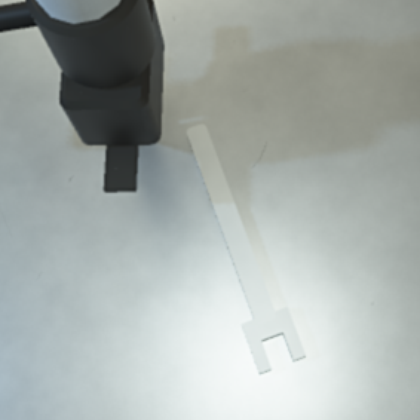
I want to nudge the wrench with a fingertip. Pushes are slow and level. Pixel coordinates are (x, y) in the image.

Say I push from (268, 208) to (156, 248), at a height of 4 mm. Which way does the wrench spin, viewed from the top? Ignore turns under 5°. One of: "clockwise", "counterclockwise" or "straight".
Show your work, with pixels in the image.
In the image, it goes mostly left.
The center of mass is at (240, 251).
The push's line passes above the center of mass.
Pushing left, above the center of mass, turns it counterclockwise.
Answer: counterclockwise
